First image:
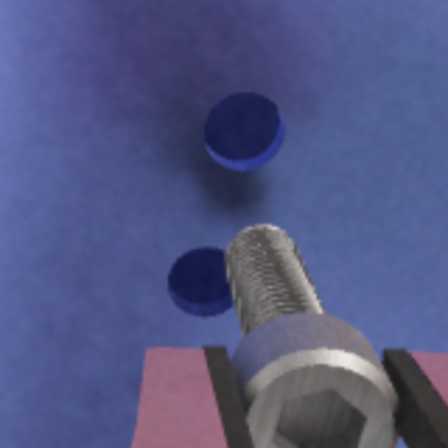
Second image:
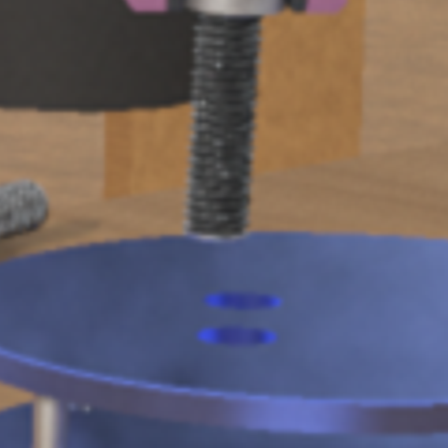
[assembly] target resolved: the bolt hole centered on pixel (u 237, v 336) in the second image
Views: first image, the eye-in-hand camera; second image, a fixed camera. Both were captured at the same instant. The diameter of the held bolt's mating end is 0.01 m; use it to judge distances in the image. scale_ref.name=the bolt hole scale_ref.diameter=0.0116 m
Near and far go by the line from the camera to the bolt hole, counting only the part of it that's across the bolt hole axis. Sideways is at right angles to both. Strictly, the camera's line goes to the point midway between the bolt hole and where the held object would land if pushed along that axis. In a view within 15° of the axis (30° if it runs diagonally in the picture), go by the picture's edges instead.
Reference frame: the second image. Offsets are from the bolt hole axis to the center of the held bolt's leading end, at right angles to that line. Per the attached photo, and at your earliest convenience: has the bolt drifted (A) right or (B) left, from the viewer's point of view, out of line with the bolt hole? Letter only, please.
B
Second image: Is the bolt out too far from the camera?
Yes
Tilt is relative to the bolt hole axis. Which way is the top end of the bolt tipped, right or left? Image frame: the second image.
It's tipped right.
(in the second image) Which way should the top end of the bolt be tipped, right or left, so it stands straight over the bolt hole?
It should be tipped left.
